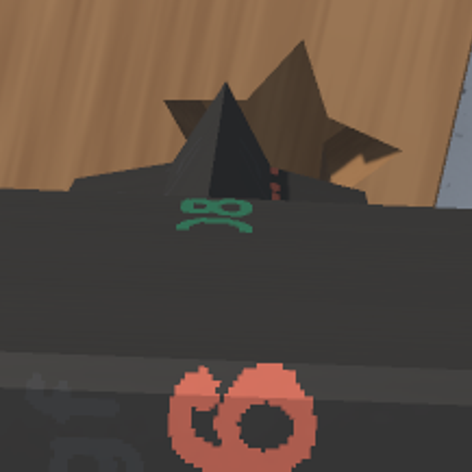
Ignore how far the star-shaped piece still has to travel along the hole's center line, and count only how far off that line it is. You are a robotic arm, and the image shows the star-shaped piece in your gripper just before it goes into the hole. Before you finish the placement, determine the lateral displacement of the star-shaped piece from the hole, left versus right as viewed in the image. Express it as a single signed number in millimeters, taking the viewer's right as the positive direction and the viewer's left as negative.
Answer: -6 mm

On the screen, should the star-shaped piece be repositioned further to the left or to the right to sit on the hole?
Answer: It should be repositioned further to the right.

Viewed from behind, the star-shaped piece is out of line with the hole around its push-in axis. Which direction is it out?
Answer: Counterclockwise
